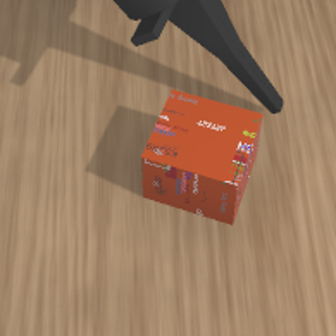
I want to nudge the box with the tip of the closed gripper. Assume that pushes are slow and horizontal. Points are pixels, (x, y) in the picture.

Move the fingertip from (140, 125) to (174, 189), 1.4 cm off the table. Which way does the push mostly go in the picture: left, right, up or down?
down

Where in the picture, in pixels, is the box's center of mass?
(201, 156)

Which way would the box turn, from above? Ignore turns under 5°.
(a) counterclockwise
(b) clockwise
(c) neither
a
